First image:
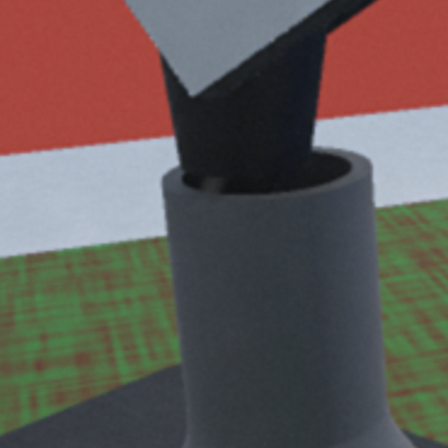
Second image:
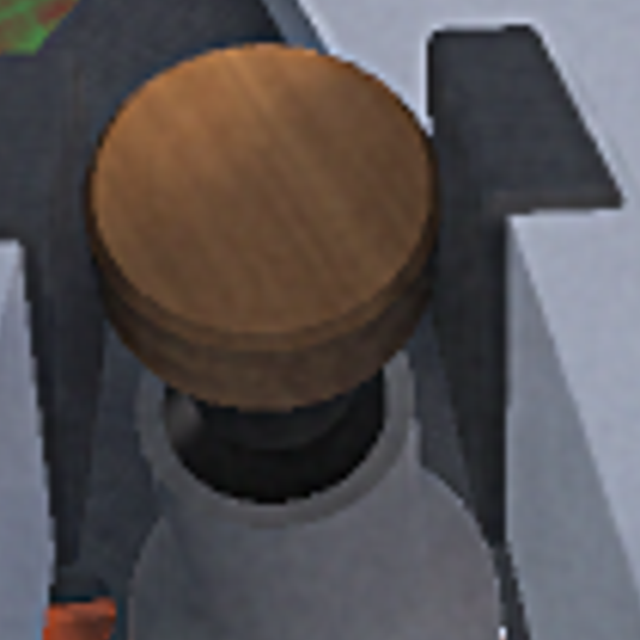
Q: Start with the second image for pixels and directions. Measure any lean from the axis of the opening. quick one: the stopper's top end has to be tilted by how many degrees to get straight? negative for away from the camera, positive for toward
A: -3°

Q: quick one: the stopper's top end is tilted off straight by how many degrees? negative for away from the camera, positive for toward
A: +3°

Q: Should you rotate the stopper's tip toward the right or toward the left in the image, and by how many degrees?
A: Toward the right, 3°

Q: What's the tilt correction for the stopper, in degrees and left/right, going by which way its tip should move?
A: 3° right

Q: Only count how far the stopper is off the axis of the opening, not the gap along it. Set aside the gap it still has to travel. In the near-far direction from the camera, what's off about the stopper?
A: It's too far from the camera.

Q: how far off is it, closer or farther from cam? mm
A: farther, 3 mm
